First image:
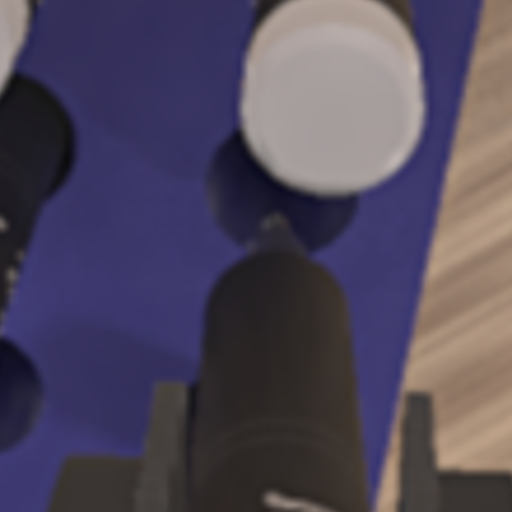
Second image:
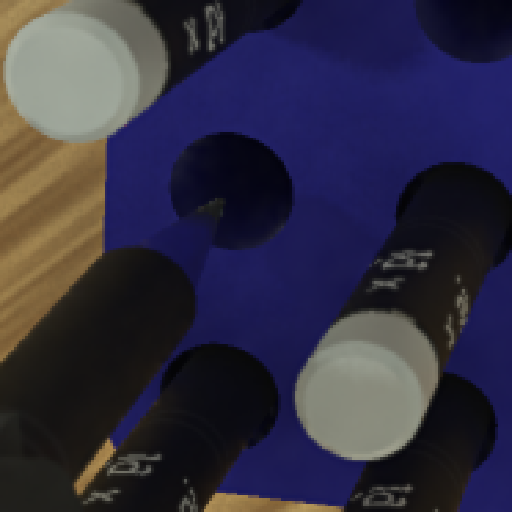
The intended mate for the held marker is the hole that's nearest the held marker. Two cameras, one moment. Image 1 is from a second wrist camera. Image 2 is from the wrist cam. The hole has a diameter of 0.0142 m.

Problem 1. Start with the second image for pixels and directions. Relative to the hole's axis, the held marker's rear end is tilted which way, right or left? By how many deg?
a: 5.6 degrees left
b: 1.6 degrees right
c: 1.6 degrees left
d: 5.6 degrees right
c

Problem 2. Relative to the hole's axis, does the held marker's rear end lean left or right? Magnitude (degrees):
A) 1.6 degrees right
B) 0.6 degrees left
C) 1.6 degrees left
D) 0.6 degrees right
C

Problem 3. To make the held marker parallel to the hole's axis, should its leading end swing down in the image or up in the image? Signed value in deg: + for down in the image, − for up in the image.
4.9

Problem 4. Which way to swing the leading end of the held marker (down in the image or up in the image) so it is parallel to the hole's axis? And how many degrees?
Down, 4.9 degrees

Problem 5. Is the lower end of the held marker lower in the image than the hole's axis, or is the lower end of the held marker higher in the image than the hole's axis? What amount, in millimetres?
Higher, 1 mm
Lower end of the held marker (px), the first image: (275, 219)
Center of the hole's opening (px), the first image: (283, 188)
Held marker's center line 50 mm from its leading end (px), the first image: (278, 467)
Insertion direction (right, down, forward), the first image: [0.03, -0.38, 0.92]
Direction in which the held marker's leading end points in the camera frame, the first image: [0.00, -0.30, 0.95]
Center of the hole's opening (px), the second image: (231, 191)
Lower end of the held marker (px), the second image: (220, 202)
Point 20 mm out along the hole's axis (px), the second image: (173, 250)
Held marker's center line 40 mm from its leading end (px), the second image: (74, 376)
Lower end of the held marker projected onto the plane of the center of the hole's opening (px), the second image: (235, 186)
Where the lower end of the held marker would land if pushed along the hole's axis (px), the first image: (277, 193)

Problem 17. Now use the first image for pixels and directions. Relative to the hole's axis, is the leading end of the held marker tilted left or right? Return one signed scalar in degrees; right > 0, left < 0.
-1.5

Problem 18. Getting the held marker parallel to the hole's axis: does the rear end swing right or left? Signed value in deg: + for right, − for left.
-1.5
